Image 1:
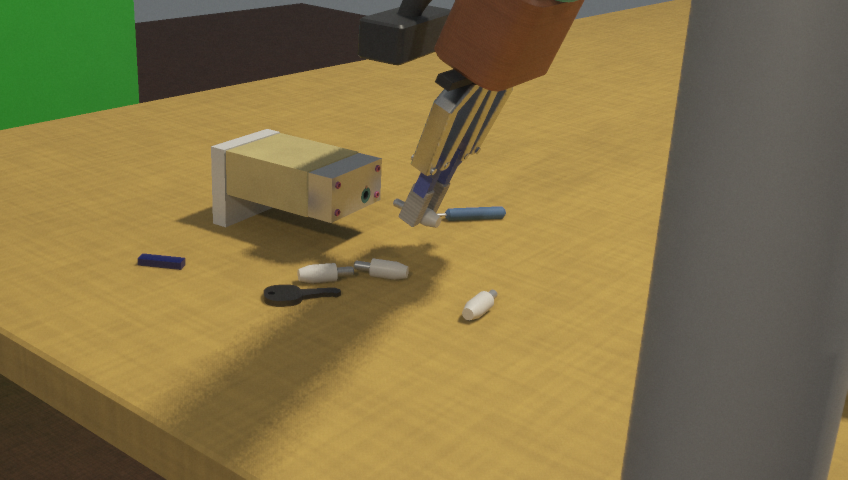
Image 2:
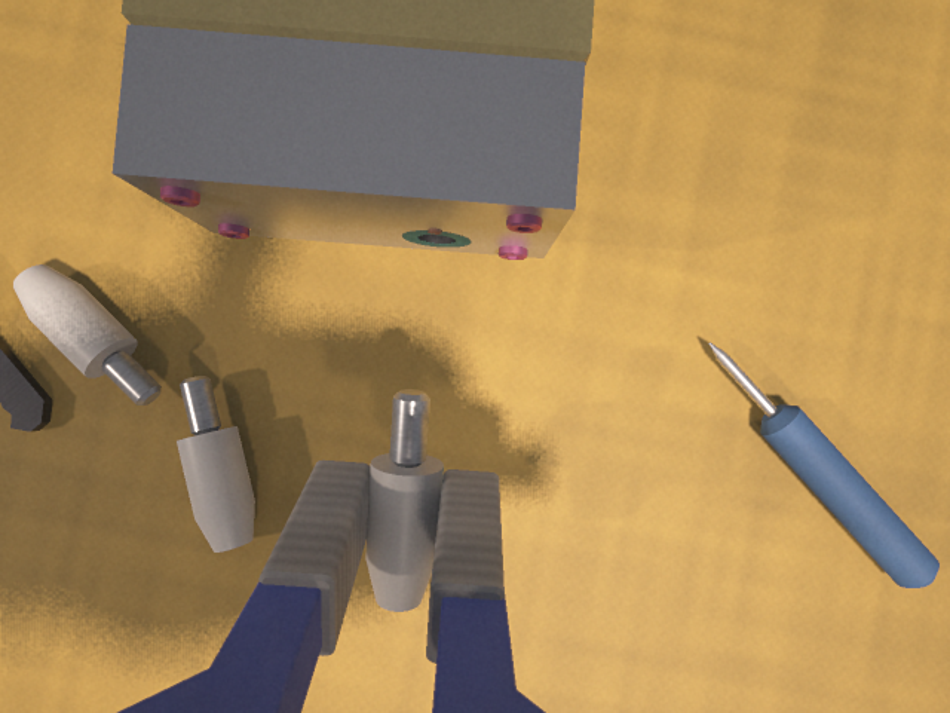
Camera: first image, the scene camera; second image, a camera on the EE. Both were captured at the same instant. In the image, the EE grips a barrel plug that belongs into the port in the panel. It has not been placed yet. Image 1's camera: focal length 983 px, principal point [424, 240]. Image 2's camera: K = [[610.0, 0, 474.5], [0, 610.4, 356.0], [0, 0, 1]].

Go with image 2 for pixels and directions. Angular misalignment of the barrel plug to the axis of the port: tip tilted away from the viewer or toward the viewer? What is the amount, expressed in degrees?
11° toward
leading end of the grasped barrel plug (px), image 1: [394, 201]
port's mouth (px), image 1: [365, 195]
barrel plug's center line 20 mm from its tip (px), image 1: [420, 214]
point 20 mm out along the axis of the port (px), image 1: [391, 202]
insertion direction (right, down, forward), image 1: [-0.85, -0.24, 0.46]
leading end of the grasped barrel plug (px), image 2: [412, 392]
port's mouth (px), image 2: [436, 239]
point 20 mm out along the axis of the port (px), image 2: [426, 370]
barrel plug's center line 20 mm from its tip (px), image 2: [403, 520]
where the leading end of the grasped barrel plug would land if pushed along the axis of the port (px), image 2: [424, 235]
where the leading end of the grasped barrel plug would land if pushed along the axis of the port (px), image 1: [364, 193]
